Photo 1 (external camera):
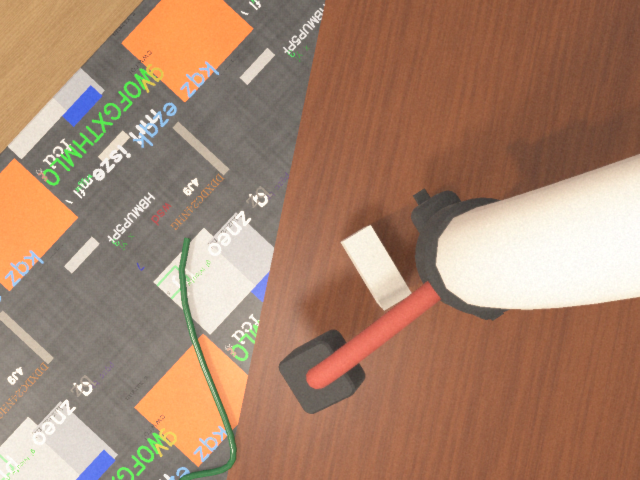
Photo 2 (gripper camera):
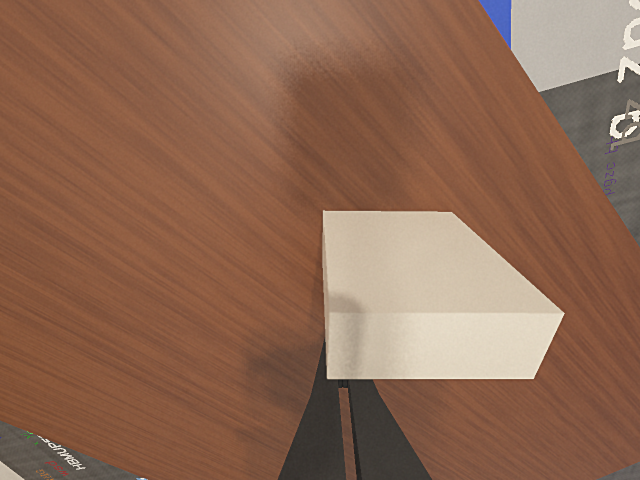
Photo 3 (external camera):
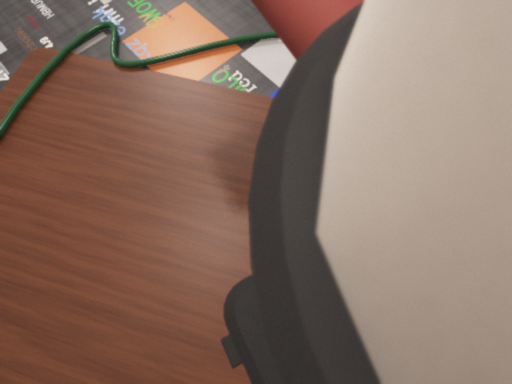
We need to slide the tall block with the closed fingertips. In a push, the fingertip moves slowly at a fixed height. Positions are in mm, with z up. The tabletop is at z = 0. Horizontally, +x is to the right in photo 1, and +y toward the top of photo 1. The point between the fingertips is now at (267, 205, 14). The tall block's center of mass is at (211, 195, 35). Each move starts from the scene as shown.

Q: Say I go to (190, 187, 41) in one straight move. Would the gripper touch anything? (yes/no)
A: yes

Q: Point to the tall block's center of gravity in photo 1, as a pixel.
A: (374, 266)

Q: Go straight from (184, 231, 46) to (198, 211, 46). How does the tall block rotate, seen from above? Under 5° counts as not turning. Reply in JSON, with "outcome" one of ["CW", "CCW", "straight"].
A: {"outcome": "straight"}
